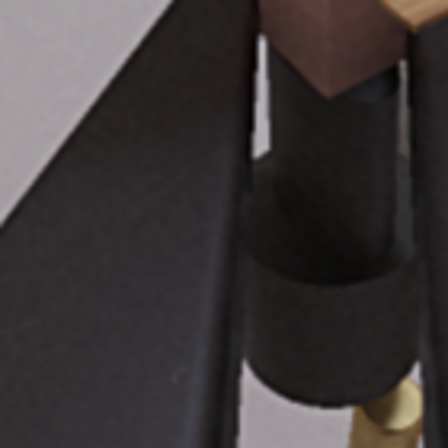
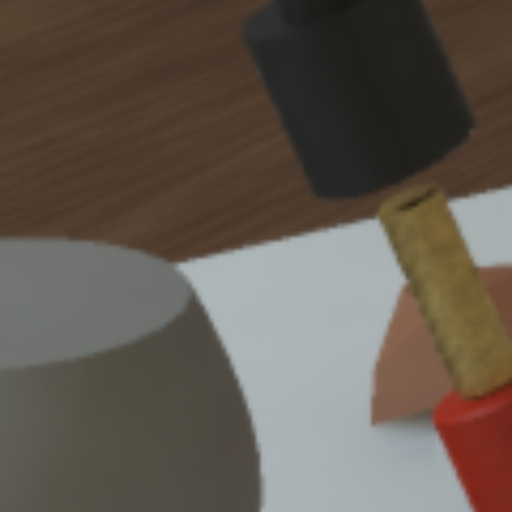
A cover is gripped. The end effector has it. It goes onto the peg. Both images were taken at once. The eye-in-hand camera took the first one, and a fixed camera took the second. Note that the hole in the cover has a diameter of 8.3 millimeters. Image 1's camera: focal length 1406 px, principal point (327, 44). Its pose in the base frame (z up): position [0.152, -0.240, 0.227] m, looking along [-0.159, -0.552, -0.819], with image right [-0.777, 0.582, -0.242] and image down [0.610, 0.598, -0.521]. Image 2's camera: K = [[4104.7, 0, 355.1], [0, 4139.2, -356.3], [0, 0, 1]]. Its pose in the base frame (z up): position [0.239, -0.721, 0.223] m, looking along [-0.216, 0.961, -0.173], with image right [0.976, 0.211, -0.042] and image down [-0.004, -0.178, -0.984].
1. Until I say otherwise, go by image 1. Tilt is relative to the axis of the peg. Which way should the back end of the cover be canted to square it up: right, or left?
It should be canted right.

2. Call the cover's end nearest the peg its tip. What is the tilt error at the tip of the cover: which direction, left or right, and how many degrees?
Right, 4°

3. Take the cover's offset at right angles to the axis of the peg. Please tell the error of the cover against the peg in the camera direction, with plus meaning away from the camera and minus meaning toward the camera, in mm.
+3.2 mm

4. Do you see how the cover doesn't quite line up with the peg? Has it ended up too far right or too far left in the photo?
It's ended up too far left.

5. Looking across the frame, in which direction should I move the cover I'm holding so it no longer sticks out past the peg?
To the right.

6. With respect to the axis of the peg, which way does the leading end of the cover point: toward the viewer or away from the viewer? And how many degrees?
2° toward
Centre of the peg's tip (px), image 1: (391, 401)
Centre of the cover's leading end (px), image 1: (331, 331)
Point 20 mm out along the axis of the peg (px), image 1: (412, 288)
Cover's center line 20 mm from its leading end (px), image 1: (331, 201)
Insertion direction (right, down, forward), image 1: [-0.07, 0.71, 0.70]
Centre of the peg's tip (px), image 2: (406, 196)
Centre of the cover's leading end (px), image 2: (394, 157)
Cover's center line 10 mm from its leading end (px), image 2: (357, 74)
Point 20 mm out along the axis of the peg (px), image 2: (333, 31)
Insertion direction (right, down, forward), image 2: [0.41, 0.91, 0.08]
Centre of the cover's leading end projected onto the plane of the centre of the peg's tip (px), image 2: (417, 208)
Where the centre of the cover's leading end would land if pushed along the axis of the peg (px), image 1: (327, 363)

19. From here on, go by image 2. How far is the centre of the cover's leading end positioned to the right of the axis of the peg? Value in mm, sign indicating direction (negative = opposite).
0.5

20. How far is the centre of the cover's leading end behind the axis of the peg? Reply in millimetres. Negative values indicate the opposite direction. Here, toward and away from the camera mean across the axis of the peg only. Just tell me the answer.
-7.9

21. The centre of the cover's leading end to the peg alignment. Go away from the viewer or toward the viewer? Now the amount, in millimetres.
7.9 mm away
